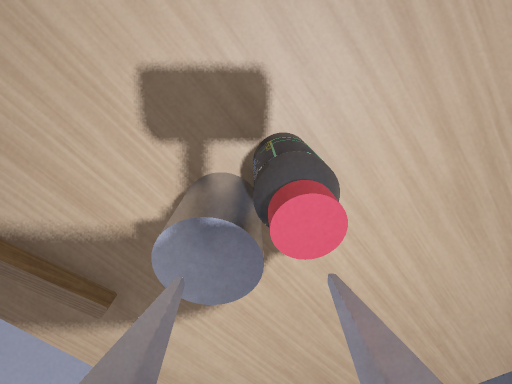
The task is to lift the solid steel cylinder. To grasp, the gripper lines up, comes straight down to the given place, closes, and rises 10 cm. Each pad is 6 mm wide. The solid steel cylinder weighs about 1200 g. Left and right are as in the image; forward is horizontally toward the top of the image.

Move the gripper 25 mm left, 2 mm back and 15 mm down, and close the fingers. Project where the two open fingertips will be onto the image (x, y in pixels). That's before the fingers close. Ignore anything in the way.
(144, 261) and (270, 259)

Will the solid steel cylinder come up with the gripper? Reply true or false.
true
